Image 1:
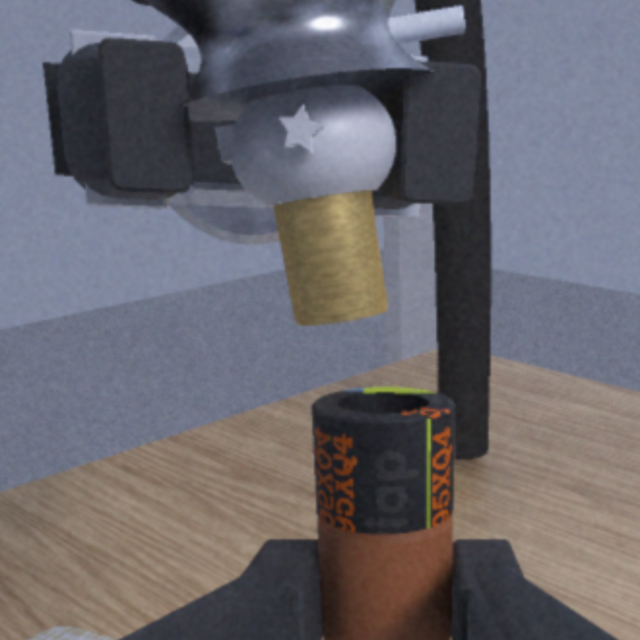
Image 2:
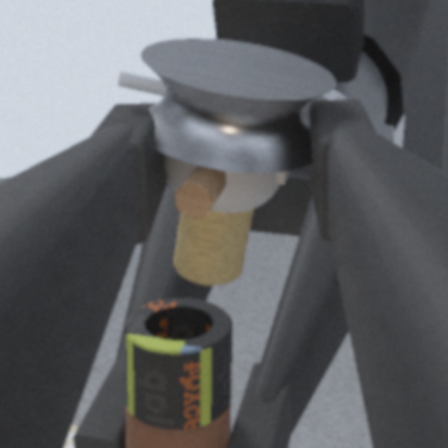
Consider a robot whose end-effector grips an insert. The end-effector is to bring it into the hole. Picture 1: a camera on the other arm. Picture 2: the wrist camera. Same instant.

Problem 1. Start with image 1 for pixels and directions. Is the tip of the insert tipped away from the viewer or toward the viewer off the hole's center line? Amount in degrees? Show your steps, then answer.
If it were straight, the insert would be seen about 82° from end-on
It's seen about 85° from end-on
Its tail end leans 85 - 82 = 3° away from the viewer, so its tip points toward the viewer
So: 3° toward
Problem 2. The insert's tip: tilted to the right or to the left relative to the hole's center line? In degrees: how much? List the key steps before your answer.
Tip at (342, 317)
30 mm back along its center line: (302, 84)
If it were straight, that would be at (334, 80)
The difference has a component of 32.0 px to the left
At about 7.65 px/mm, that's 32.0 / 7.65 = 4.2 mm
Its tail end leans asin(4.2 / 30) = 8° that way, so its tip points to the right
So: 8° right
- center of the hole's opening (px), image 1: (383, 402)
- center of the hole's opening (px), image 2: (179, 322)
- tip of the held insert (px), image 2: (208, 267)
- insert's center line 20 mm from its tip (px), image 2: (222, 175)
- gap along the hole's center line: 12.5 mm
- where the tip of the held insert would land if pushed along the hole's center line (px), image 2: (207, 324)
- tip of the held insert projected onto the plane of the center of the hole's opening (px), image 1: (345, 403)
